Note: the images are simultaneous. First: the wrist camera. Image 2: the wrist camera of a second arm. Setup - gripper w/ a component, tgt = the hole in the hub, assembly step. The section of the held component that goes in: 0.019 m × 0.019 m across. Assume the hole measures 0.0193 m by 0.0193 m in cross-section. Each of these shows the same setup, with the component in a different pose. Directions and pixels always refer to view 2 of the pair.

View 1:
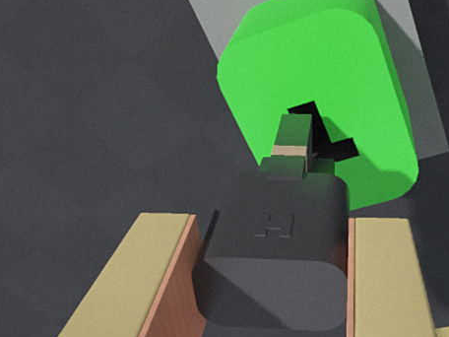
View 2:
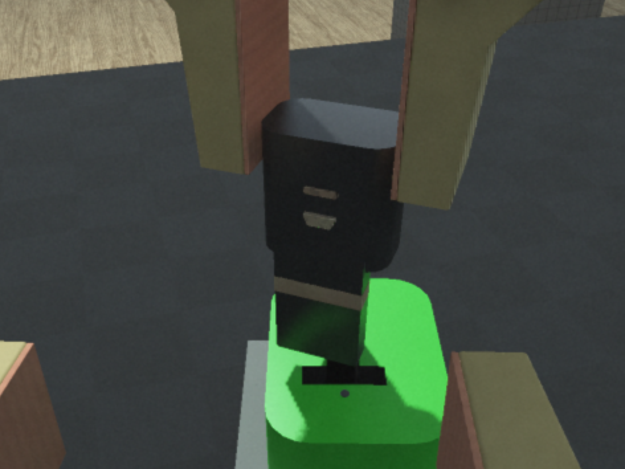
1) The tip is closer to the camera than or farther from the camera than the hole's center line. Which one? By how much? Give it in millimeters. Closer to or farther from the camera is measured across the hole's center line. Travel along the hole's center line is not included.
farther, 1 mm
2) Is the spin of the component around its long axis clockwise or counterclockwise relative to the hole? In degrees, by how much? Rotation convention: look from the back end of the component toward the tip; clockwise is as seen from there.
clockwise, 20°
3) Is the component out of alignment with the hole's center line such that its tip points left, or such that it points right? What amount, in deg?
0°
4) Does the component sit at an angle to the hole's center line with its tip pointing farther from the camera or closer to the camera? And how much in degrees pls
0°
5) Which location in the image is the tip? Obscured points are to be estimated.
x=329, y=331
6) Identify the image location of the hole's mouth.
x=342, y=355
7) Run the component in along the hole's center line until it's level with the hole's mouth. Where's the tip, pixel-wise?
x=328, y=350
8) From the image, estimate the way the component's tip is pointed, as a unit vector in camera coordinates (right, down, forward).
[0.00, 0.78, 0.62]
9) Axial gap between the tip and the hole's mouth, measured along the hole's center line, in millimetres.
6 mm

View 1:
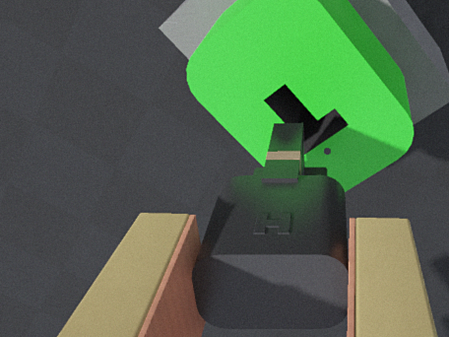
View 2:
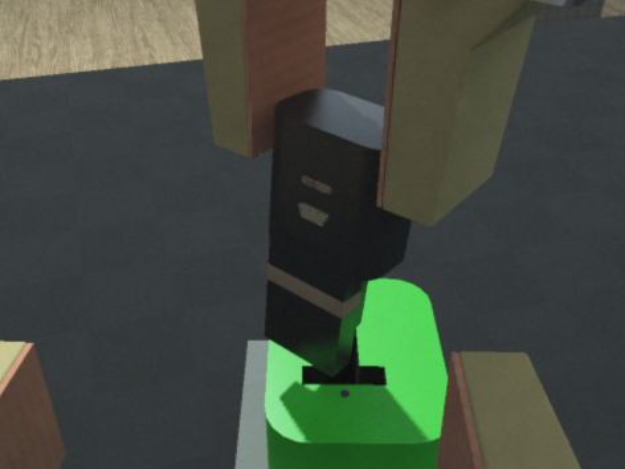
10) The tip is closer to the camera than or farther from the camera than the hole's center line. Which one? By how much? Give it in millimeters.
closer, 4 mm
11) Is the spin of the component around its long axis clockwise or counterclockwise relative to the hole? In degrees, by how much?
clockwise, 38°
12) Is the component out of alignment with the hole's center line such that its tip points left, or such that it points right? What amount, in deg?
left, 4°
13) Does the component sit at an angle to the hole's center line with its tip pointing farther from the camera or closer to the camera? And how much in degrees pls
closer, 2°
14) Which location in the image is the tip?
x=323, y=337
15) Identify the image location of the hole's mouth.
x=342, y=355
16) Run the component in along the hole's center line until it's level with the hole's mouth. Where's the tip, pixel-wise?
x=323, y=366
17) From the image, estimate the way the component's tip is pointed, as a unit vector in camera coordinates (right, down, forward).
[-0.07, 0.79, 0.61]
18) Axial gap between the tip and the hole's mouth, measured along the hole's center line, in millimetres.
9 mm

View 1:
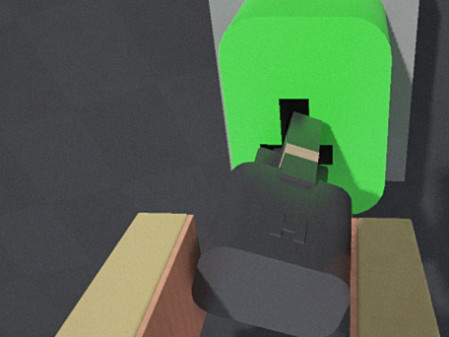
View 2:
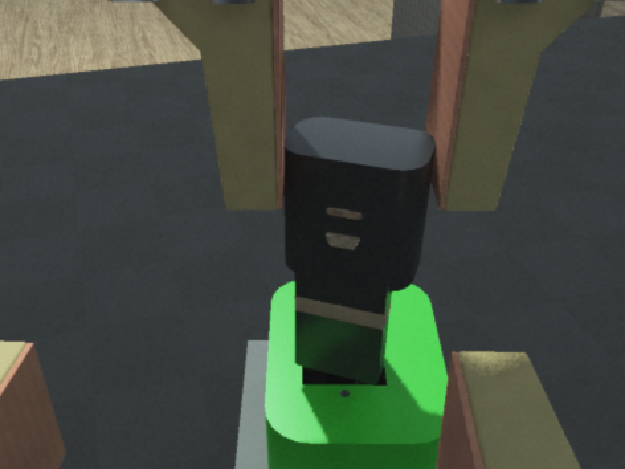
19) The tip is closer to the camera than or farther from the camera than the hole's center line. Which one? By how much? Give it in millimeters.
closer, 2 mm
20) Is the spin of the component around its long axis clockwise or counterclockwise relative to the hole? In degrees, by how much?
clockwise, 19°
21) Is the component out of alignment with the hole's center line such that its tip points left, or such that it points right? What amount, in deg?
0°
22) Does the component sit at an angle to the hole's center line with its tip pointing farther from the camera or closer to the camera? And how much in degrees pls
0°
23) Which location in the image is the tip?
x=347, y=348
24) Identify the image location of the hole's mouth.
x=342, y=355
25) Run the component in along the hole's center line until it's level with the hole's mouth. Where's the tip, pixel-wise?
x=346, y=360
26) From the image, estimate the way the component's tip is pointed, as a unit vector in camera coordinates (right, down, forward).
[0.00, 0.78, 0.62]
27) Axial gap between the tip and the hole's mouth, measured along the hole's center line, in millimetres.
4 mm

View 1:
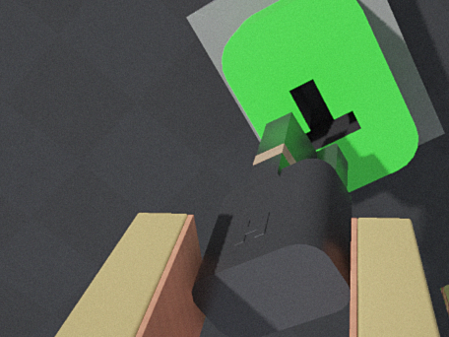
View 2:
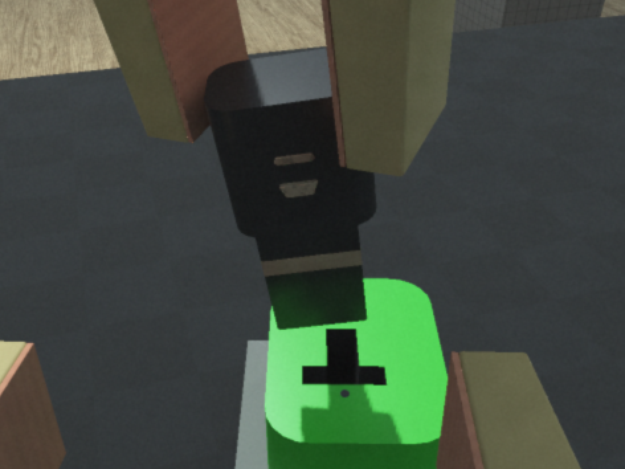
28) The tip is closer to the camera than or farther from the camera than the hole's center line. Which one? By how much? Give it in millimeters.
0 mm
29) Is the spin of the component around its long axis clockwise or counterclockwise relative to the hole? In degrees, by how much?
counterclockwise, 1°
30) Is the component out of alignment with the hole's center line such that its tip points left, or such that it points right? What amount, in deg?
right, 7°
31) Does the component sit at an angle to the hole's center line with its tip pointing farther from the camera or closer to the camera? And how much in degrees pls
farther, 7°
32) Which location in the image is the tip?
x=320, y=295
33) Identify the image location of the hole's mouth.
x=342, y=355
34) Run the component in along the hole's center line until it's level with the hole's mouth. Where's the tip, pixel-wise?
x=319, y=355
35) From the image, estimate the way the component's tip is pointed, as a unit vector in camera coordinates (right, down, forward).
[0.14, 0.70, 0.70]
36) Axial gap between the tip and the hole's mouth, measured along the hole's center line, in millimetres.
18 mm

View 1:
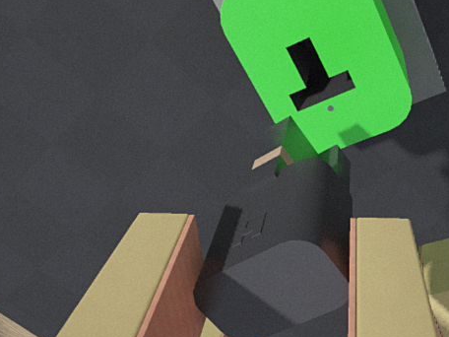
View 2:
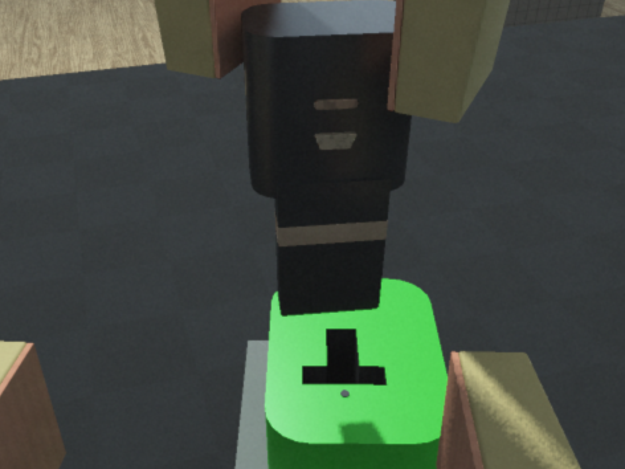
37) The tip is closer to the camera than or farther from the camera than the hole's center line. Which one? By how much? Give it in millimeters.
closer, 9 mm
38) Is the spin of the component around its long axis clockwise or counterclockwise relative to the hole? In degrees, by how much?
counterclockwise, 7°
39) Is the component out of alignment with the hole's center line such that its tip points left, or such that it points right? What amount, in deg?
0°
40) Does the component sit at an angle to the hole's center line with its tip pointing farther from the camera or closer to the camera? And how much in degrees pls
0°
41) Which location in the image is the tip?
x=322, y=284
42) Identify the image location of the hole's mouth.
x=342, y=355
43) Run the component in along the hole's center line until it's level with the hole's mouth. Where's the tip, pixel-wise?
x=320, y=381
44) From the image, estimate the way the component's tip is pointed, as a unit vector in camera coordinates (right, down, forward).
[0.00, 0.78, 0.62]
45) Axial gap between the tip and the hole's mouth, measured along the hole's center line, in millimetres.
28 mm
